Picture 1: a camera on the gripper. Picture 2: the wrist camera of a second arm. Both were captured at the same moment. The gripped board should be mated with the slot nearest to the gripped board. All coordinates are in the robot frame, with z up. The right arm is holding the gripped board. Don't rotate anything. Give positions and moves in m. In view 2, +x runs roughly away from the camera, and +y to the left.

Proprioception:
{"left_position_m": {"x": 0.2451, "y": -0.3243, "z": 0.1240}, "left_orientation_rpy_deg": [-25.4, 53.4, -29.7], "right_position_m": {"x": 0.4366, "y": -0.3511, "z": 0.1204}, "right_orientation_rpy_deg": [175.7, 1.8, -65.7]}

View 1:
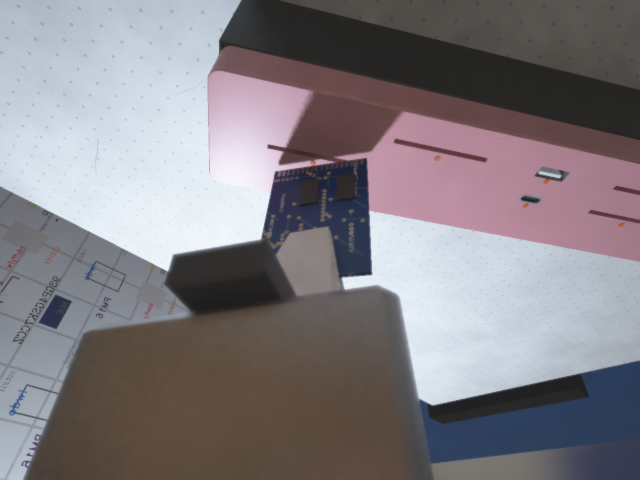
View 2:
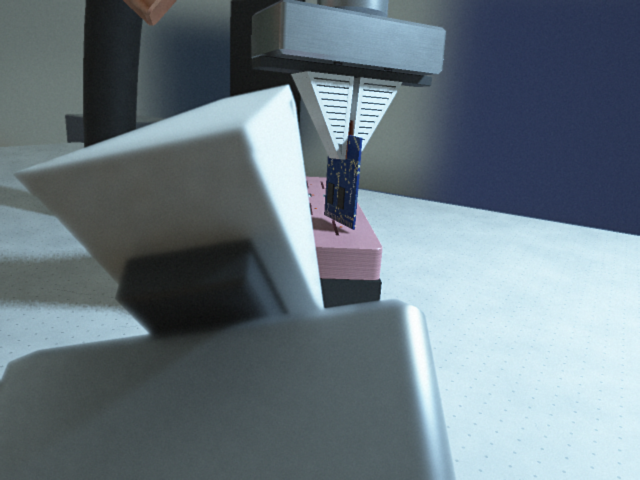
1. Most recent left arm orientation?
[-25.4, 53.4, -29.7]
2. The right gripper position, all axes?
{"x": 0.4366, "y": -0.3511, "z": 0.1204}
